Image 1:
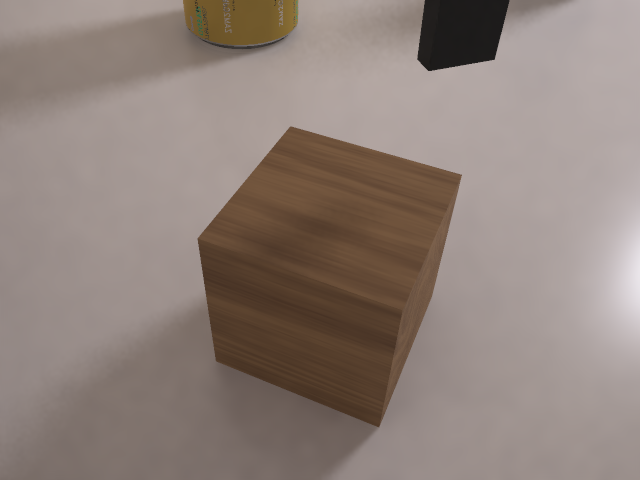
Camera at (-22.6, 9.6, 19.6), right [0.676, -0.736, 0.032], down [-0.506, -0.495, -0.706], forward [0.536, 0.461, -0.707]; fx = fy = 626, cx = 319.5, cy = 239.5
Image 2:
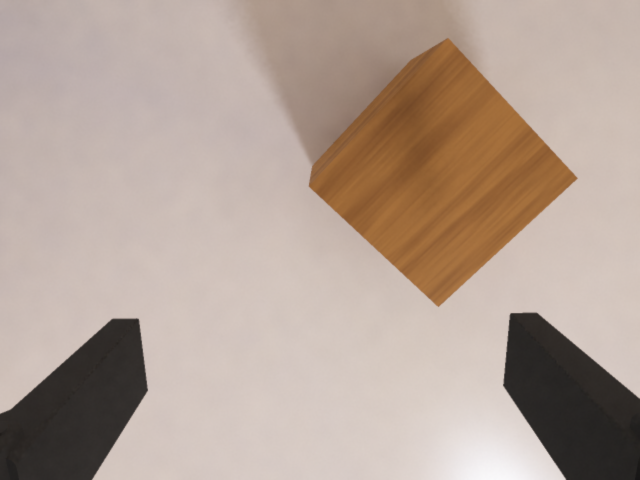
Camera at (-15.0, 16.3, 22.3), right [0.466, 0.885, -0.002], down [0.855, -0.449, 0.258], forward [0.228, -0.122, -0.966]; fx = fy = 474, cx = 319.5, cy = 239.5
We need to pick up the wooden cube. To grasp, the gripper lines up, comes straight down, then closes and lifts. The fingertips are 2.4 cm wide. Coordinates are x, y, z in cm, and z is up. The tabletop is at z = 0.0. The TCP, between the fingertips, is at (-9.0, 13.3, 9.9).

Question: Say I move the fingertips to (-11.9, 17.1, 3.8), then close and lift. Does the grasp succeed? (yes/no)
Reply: no

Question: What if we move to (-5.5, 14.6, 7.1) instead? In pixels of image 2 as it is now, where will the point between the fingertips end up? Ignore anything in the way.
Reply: (401, 377)

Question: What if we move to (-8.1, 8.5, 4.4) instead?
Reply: (232, 352)

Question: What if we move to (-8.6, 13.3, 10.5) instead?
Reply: (333, 374)

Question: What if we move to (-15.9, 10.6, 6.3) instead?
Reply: (157, 170)

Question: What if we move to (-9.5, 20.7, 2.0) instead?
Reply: (472, 180)

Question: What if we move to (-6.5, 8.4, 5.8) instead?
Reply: (245, 404)

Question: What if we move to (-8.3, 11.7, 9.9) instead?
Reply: (287, 393)

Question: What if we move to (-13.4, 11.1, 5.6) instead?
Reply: (214, 223)
